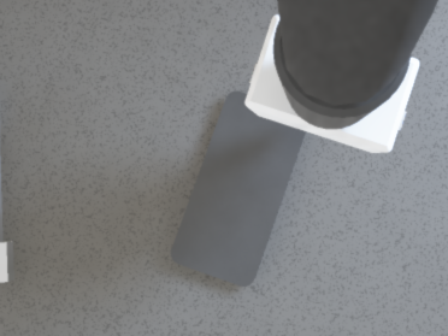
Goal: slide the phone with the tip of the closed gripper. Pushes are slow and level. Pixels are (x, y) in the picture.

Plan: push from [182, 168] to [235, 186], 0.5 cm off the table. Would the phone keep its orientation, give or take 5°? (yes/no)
yes
